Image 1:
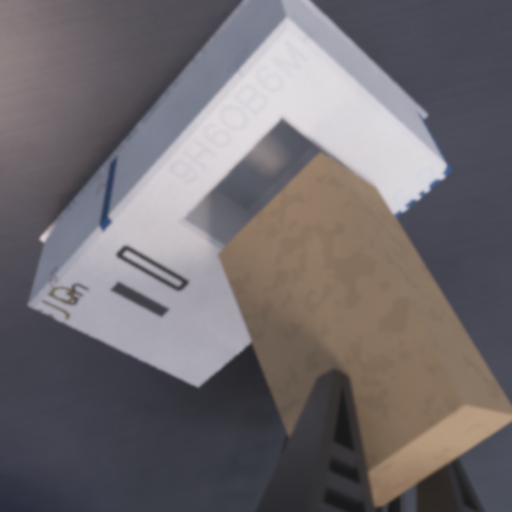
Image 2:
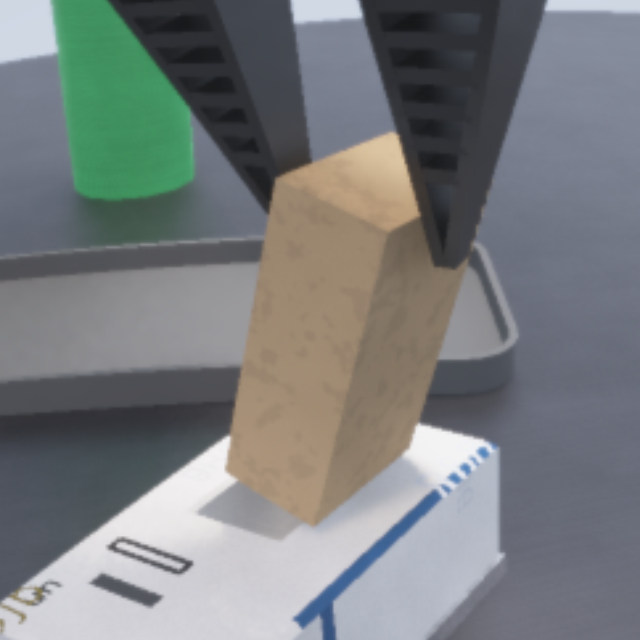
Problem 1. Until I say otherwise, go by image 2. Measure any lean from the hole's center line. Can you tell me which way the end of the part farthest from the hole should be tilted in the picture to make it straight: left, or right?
Left

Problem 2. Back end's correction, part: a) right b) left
b

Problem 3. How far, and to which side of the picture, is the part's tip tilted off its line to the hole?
15° to the left

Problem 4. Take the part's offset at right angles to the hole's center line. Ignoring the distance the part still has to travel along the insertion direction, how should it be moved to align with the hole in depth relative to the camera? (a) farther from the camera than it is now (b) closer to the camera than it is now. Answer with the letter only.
a

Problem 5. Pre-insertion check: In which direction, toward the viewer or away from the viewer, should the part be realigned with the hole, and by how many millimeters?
Away from the viewer, 2.3 mm

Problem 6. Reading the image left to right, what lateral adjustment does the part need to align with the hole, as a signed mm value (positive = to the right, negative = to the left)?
-6.6 mm

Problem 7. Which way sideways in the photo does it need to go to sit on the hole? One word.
left

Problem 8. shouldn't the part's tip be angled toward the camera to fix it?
yes

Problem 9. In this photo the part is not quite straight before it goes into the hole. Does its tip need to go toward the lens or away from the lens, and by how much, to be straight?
Toward the lens, 11°

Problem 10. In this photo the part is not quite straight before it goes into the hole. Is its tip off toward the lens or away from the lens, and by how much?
Away from the lens, 11°
